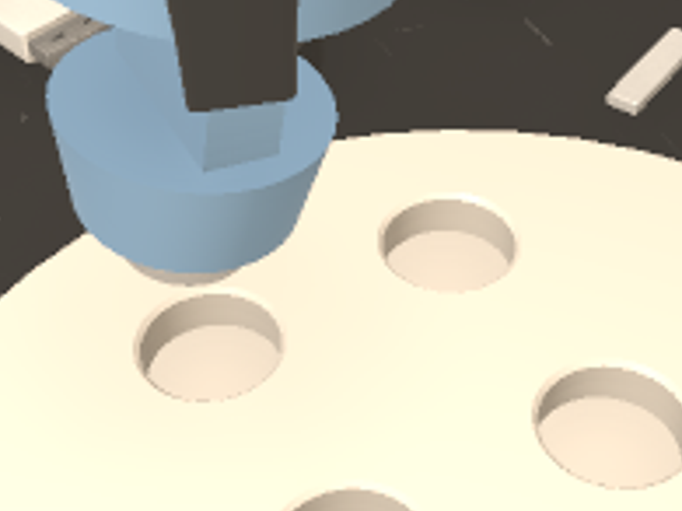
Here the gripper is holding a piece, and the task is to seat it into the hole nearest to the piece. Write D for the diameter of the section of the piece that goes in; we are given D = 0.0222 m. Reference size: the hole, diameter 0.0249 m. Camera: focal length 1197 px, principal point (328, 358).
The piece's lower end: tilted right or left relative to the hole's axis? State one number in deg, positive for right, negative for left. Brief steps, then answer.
Lower end at (184, 239)
20 mm back along its center line: (191, 139)
If it were straight, that would be at (168, 141)
The difference has a component of 23.3 px right
At about 6.81 px/mm, that's 23.3 / 6.81 = 3.4 mm
Its upper end leans asin(3.4 / 20) = 10° that way, so its lower end points left
Answer: -10
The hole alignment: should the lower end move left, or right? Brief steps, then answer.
Lower end at (184, 239), hole at (210, 341)
Gap along the axis ≈ 23.2 mm
Pushed straight in, it lands at (200, 336)
Its miss has a component of 8.8 px left
Scale that way ≈ 5.77 px/mm
Offset = 8.8 / 5.77 = 1.5 mm
Answer: Right
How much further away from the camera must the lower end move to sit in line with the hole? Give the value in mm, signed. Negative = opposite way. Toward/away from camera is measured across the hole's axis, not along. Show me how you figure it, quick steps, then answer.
Lower end at (184, 239), hole at (210, 341)
Gap along the axis ≈ 23.2 mm
Pushed straight in, it lands at (200, 336)
Its miss has a component of 6.7 px away from the camera
Scale that way ≈ 4.26 px/mm
Offset = 6.7 / 4.26 = 1.6 mm
Answer: -1.6
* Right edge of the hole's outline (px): (280, 330)
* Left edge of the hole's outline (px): (139, 352)
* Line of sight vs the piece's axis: 48°
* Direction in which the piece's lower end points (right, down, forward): [-0.14, 0.67, 0.73]
